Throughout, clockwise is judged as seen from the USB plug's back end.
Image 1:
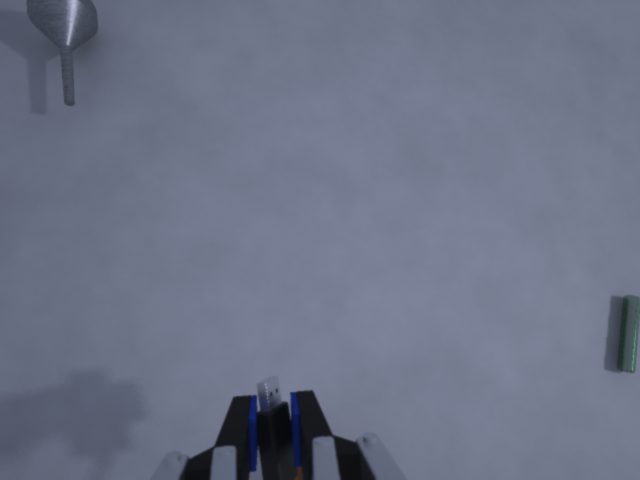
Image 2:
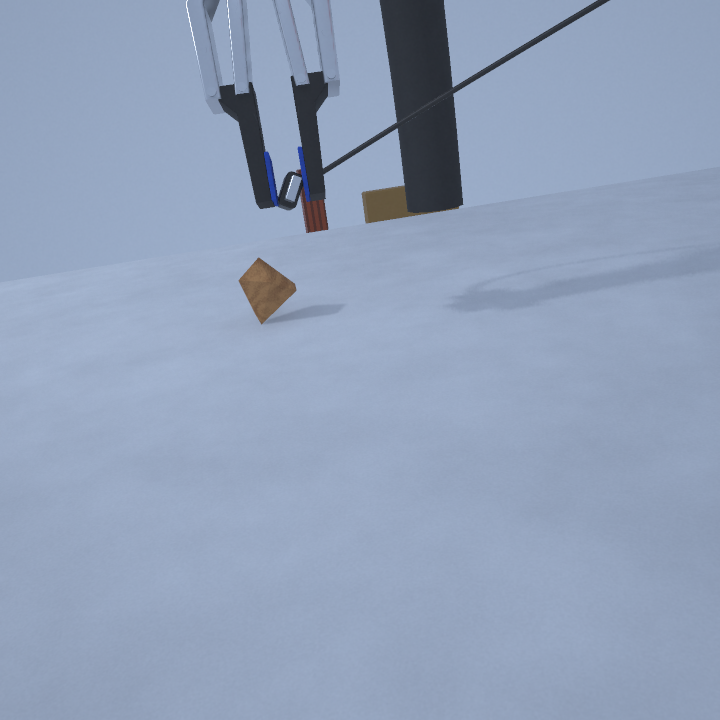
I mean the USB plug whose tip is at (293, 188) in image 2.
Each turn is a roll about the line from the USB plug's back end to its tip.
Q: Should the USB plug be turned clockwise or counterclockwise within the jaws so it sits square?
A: Clockwise

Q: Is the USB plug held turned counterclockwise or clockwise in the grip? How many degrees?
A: Counterclockwise, 28 degrees
